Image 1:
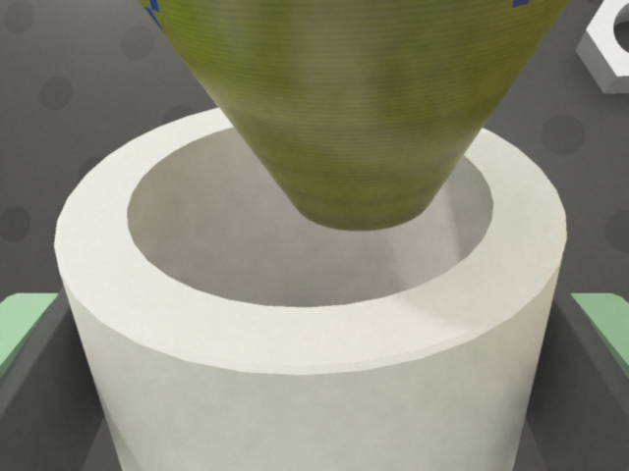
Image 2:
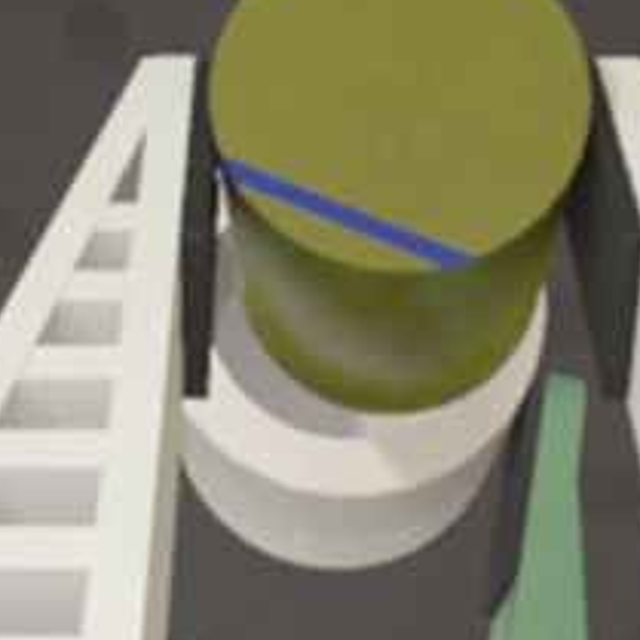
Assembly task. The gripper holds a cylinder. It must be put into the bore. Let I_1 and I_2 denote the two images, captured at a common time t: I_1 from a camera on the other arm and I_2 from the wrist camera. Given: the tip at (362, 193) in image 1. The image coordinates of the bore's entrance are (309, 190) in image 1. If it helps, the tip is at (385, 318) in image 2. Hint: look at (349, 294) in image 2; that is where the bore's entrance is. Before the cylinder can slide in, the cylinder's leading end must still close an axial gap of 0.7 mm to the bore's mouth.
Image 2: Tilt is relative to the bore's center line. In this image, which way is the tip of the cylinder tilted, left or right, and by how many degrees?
Right, 2 degrees
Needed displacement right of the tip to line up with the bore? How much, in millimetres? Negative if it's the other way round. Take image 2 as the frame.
-4.5
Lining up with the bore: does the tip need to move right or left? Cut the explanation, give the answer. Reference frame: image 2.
Left
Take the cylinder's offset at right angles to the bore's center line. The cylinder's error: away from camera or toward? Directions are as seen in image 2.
Toward the camera.
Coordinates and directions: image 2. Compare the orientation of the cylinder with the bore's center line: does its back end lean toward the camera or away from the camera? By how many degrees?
Away, 1°
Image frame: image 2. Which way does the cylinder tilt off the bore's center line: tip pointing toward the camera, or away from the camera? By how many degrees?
Toward, 1°
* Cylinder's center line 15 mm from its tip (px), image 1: (357, 18)
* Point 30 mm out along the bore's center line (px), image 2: (359, 205)
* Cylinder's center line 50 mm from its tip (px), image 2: (396, 146)
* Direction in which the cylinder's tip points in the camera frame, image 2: [0.00, 0.48, 0.88]
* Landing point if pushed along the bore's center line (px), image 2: (385, 320)
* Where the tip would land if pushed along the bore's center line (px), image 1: (361, 200)
